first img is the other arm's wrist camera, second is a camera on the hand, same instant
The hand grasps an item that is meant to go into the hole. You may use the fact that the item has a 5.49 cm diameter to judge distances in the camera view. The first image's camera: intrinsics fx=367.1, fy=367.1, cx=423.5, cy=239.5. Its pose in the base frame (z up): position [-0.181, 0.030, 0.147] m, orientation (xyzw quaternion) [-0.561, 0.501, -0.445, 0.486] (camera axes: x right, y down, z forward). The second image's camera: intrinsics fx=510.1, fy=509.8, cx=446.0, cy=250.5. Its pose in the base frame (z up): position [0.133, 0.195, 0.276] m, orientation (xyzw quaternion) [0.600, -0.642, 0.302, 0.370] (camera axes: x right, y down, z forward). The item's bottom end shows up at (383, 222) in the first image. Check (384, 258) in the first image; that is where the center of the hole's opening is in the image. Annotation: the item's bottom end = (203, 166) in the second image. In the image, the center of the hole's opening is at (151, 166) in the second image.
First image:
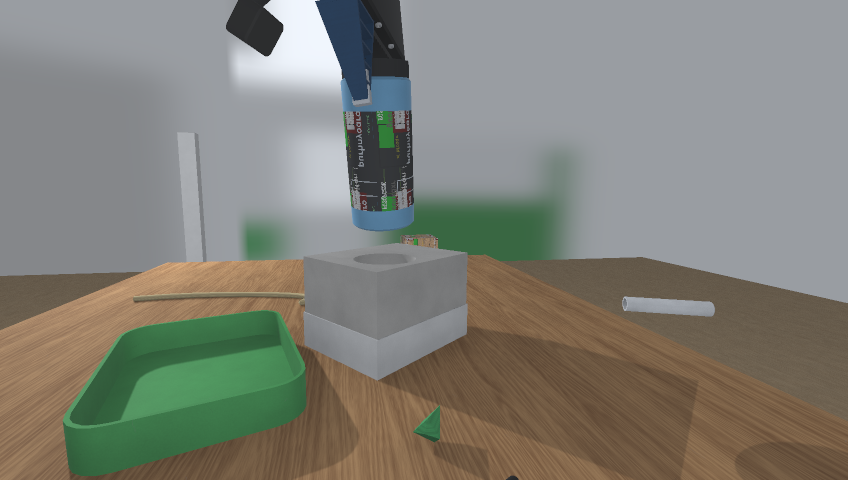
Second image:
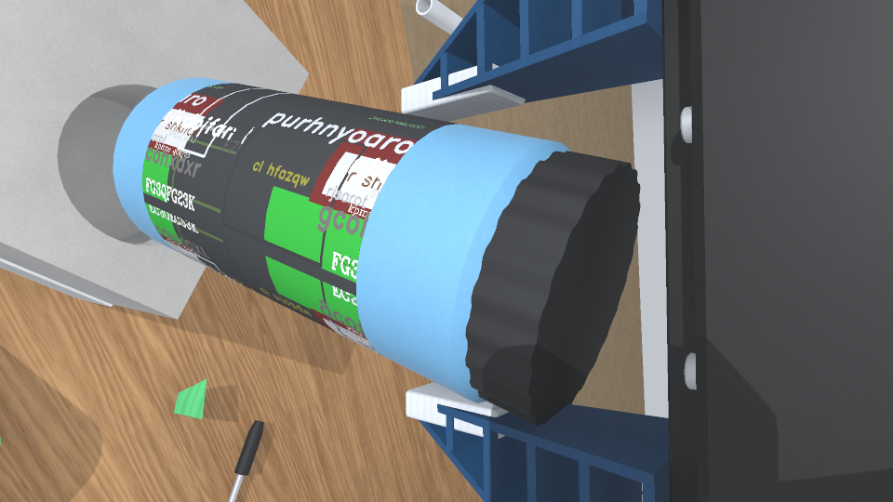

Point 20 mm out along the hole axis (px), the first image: (384, 236)
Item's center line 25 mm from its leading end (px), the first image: (382, 194)
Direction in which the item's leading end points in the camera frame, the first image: [0.01, 0.94, 0.35]
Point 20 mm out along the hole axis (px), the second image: (182, 164)
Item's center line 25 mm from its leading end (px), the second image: (251, 182)
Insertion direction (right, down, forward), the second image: [-0.84, -0.06, 0.54]
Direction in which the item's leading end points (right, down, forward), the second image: [-0.82, -0.28, 0.51]
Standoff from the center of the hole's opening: 33 mm
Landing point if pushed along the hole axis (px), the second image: (149, 169)
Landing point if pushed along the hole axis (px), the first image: (383, 258)
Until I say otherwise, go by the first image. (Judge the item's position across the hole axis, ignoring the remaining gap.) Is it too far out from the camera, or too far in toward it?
Too far in toward the camera, 1 mm.
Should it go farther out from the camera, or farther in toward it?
Farther out from the camera, 1 mm.
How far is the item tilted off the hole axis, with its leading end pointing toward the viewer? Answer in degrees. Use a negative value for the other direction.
-12.7
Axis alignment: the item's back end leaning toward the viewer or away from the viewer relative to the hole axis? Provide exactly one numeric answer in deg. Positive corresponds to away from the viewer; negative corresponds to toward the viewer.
-12.7
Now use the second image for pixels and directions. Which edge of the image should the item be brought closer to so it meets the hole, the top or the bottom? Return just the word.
top
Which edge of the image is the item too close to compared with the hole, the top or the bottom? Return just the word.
bottom
